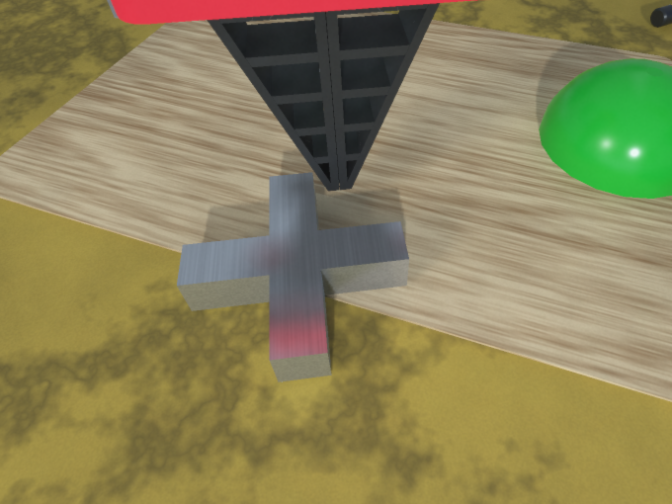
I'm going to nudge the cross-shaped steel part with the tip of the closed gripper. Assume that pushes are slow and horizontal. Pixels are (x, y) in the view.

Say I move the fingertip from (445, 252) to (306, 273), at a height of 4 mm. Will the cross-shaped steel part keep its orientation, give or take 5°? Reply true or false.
true
